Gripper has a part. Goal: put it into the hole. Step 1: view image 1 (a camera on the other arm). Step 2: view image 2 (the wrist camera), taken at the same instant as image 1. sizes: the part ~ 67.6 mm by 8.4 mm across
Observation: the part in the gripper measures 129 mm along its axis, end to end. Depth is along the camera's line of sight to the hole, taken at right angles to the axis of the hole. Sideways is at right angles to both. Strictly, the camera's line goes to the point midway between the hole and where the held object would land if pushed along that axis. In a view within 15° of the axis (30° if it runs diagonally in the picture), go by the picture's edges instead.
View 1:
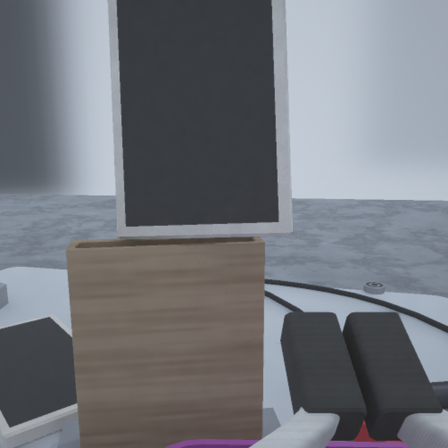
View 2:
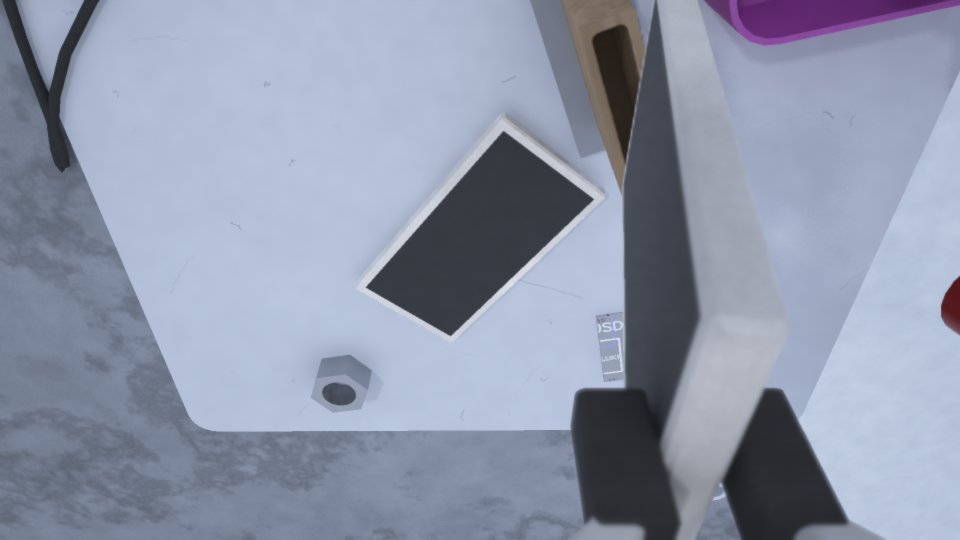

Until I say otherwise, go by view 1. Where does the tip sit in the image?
[202, 237]
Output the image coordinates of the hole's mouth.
[166, 241]
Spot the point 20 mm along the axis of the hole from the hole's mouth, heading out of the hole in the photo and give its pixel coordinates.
[165, 191]
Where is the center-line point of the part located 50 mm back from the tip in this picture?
[197, 105]
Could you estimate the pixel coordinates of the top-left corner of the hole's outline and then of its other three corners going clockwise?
[79, 241], [250, 235], [256, 241], [74, 248]
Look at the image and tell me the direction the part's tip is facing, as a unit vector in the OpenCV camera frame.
[0.04, 1.00, 0.02]
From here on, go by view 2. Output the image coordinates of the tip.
[652, 92]
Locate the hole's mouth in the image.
[635, 136]
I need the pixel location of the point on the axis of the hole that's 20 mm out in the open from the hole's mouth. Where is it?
[649, 166]
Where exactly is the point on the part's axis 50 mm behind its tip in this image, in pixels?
[660, 185]
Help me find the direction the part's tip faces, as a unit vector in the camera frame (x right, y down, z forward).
[0.16, -0.65, 0.74]
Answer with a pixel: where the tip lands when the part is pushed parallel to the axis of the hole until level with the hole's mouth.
[650, 89]
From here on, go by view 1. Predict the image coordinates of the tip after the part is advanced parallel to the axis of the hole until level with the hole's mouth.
[202, 244]
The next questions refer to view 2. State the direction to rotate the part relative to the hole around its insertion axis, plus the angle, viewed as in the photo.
counterclockwise, 21°
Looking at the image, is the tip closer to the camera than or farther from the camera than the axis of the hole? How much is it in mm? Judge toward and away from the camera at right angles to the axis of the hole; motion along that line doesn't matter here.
Closer, 12 mm
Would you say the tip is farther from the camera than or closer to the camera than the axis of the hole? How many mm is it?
Closer, 12 mm
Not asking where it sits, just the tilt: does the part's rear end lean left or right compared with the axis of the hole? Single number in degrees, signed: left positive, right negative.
10
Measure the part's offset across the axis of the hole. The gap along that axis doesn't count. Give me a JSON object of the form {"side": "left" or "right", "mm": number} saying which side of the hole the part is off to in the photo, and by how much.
{"side": "right", "mm": 10}
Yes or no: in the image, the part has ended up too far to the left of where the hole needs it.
No
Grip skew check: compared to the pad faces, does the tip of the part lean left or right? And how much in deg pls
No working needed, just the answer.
Right, 9°
